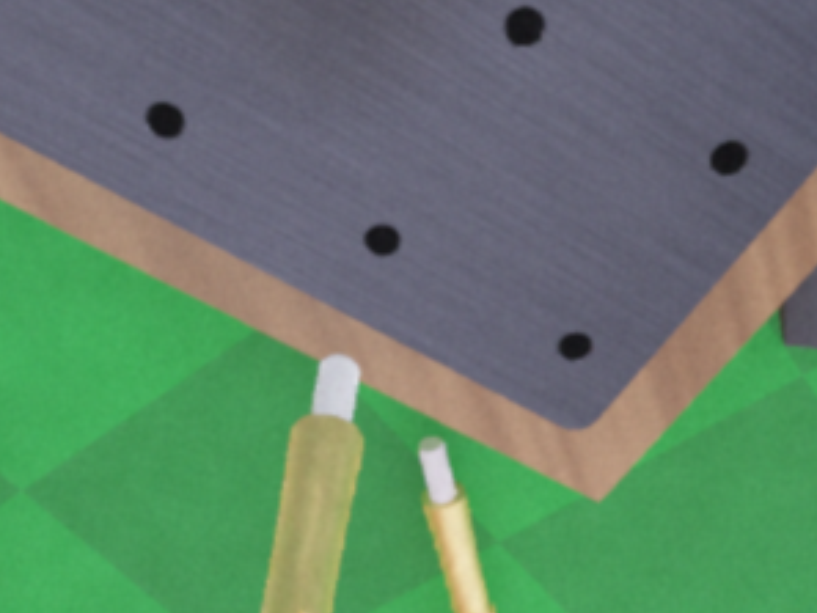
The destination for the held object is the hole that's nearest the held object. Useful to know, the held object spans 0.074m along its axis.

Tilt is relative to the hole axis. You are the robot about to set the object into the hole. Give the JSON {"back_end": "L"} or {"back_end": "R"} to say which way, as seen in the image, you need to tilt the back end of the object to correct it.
{"back_end": "R"}

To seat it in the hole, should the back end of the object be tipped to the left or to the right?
right

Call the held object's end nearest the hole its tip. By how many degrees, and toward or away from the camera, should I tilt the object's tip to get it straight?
6 degrees, away from the camera.

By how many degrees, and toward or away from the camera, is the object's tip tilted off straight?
6 degrees, toward the camera.

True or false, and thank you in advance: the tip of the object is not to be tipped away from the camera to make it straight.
False

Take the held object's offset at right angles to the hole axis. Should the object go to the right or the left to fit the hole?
It should go to the right.

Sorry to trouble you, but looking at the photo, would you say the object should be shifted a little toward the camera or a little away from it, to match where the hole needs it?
away

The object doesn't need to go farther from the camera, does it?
Yes, it does.
